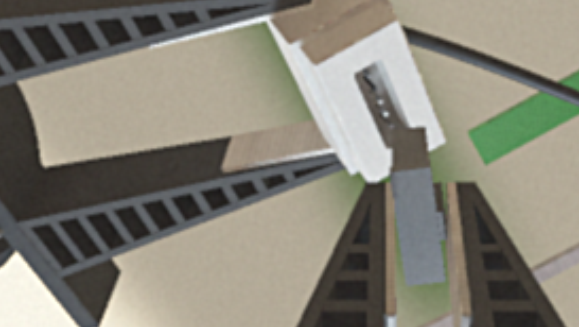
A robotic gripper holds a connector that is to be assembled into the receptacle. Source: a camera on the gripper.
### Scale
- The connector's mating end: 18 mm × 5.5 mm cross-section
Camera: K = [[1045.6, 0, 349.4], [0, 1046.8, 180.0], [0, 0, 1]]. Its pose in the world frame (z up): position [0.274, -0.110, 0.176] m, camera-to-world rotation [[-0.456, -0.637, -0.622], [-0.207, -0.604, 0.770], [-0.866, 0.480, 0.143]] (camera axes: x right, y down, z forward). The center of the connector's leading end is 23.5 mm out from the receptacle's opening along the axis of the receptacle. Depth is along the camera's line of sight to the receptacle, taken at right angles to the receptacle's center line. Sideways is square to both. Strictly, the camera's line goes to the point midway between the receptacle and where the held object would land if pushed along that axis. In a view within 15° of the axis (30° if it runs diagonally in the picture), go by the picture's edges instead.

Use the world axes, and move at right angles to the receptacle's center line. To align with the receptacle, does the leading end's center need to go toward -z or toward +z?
-z
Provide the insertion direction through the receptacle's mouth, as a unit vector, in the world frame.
[0.00, 0.98, 0.18]
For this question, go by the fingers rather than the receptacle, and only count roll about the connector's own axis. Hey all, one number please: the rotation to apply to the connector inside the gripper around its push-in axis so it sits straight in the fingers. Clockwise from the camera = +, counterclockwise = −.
7°
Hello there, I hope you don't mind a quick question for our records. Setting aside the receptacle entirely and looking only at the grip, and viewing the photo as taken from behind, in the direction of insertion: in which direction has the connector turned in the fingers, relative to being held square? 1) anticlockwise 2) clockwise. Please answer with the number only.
1
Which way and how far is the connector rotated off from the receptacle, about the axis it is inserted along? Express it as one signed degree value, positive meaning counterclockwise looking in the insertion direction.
-14°
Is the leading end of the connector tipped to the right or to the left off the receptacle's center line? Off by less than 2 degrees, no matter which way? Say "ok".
Right
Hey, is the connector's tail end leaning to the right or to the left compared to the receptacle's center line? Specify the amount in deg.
15 degrees left
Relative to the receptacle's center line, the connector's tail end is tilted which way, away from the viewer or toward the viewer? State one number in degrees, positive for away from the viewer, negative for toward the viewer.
-18
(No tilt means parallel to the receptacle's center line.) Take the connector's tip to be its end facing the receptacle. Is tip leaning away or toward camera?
away
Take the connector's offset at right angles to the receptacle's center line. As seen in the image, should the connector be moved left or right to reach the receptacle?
Right
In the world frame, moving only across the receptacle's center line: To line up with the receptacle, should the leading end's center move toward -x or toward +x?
-x
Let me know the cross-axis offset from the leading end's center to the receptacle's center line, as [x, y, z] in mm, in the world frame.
[-1.9, 0.7, -3.9]
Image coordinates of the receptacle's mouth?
[384, 105]
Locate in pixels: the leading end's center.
[415, 177]
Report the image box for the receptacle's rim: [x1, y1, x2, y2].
[352, 58, 413, 150]
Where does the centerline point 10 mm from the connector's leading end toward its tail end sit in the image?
[416, 207]
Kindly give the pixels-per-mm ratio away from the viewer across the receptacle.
4.5
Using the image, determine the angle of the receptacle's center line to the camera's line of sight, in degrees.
36
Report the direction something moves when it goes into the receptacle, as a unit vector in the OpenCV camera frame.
[-0.36, -0.51, 0.78]
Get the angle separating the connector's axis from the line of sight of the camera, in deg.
27
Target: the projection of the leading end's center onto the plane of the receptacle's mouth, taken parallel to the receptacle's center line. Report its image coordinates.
[361, 111]
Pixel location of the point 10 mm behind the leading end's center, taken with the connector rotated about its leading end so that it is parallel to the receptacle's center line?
[441, 209]
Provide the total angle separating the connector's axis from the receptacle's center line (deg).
24
